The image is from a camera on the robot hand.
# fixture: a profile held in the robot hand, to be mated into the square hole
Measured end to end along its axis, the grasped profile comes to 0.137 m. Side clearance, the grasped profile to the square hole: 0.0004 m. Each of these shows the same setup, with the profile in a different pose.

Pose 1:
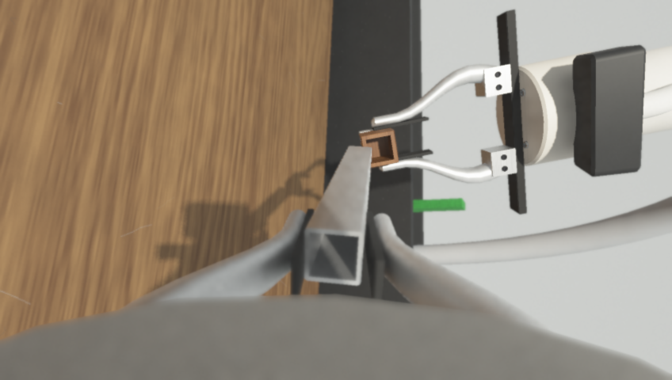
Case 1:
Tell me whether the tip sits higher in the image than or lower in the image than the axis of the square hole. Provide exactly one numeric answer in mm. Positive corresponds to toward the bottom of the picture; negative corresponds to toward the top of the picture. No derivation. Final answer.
5.3

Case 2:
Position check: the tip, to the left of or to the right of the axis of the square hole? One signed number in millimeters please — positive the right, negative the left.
-13.1

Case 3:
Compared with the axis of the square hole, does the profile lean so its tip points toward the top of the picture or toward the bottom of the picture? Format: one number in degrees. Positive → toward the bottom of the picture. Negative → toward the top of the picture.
-1
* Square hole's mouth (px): (380, 149)
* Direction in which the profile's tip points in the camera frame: [0.11, -0.27, 0.96]

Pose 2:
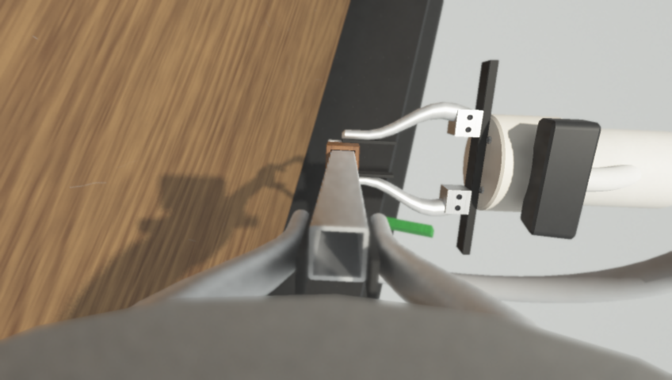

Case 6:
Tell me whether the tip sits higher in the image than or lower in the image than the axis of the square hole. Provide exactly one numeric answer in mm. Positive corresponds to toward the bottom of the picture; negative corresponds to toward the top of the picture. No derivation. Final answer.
0.0

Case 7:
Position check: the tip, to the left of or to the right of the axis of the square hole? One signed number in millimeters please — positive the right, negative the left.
0.0

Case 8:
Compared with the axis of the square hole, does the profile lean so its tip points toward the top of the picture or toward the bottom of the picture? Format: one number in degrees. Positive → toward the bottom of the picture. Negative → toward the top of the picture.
0
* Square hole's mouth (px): (342, 162)
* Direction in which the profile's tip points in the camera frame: [0.03, -0.25, 0.97]

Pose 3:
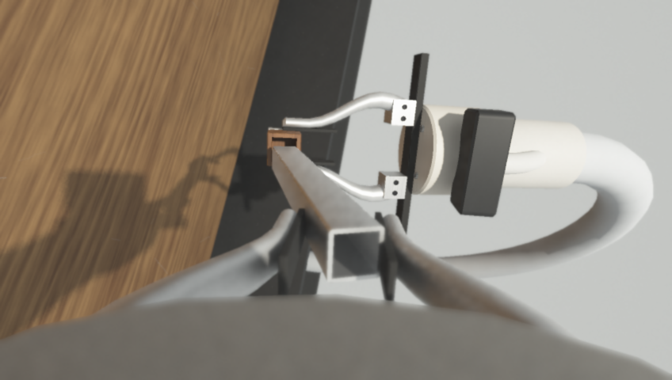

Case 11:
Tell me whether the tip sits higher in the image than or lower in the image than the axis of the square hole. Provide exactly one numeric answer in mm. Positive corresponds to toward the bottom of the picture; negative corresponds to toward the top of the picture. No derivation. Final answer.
4.3

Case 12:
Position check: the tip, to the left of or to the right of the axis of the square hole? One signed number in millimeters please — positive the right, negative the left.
-0.2

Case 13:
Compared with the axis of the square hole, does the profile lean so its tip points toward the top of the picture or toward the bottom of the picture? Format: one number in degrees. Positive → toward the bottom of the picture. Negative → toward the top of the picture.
0
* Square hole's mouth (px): (284, 150)
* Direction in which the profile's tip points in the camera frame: [-0.27, -0.27, 0.92]

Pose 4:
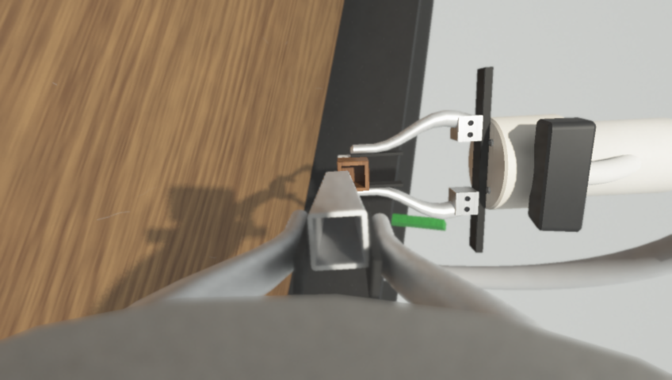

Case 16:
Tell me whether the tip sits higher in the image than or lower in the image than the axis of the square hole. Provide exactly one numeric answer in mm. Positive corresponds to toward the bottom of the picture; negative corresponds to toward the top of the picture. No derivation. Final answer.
1.5

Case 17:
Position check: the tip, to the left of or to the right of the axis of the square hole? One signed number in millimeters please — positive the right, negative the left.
-10.3

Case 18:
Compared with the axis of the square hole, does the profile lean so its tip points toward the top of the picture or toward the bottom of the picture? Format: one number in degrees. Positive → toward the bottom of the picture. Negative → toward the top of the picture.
7
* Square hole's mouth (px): (353, 177)
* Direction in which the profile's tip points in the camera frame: [0.00, -0.13, 0.99]

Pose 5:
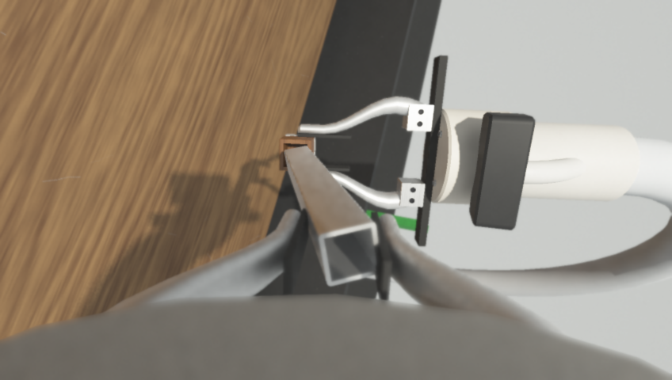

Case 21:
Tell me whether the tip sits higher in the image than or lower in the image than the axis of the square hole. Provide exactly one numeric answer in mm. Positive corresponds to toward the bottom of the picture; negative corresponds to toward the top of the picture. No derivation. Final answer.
0.9

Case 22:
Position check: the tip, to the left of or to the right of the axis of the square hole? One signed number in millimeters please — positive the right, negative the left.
2.9

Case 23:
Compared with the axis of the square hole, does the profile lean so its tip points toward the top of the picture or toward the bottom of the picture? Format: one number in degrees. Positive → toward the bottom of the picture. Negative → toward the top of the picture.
-1
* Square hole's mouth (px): (295, 155)
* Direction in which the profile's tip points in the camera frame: [-0.20, -0.26, 0.94]

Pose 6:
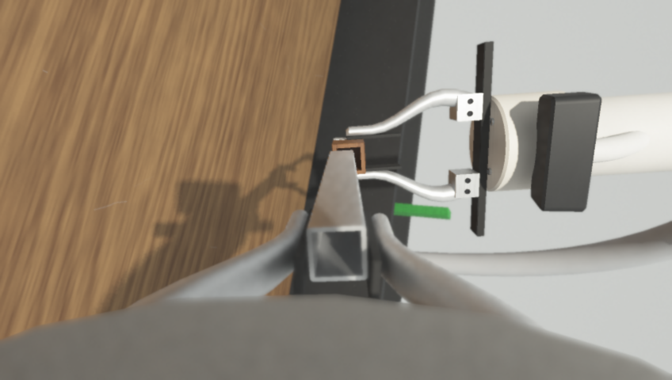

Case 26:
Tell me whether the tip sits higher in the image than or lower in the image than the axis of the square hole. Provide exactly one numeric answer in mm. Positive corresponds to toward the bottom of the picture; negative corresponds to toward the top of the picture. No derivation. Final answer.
0.6

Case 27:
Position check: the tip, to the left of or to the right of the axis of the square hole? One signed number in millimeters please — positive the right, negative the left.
-4.4

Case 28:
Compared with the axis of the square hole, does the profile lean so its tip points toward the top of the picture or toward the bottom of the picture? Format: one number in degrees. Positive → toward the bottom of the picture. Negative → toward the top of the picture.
1
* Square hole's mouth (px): (349, 159)
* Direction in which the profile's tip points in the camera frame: [0.03, -0.25, 0.97]

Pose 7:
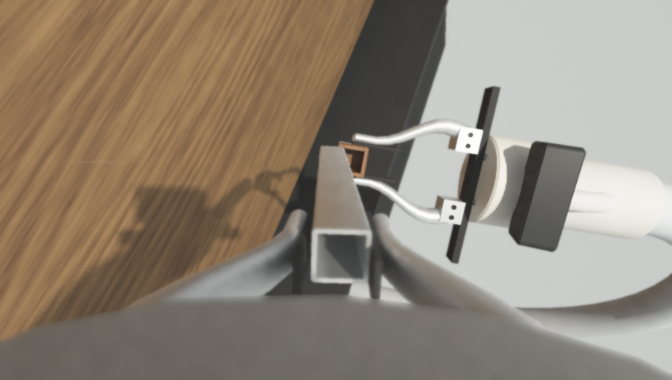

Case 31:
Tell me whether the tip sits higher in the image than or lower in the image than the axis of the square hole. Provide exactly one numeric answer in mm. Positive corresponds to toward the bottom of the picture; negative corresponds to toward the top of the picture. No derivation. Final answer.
-3.5

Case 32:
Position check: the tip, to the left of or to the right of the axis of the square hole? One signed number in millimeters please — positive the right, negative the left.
-13.2

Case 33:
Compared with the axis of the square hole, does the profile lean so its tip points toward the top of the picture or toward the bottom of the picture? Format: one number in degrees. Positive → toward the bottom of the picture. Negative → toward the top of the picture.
-6
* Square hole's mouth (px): (351, 160)
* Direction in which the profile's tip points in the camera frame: [-0.03, -0.27, 0.96]

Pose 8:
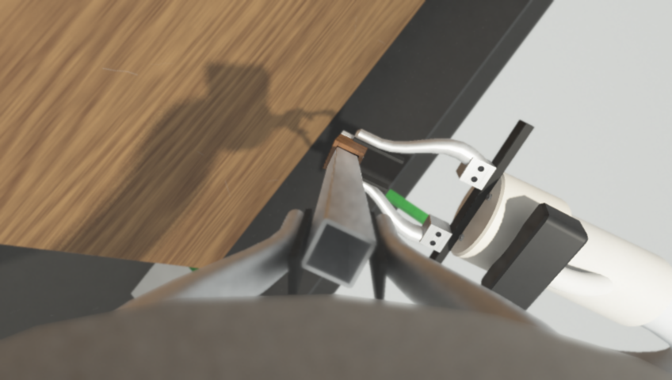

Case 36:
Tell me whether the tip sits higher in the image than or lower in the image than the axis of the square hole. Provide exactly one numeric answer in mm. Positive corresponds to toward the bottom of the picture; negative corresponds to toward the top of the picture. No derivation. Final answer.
-0.3

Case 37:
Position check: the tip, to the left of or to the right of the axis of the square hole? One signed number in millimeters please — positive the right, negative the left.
0.1

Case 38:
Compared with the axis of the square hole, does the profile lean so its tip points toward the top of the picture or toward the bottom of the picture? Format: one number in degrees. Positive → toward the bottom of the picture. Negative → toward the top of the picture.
6
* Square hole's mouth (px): (343, 161)
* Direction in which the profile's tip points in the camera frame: [0.03, -0.25, 0.97]
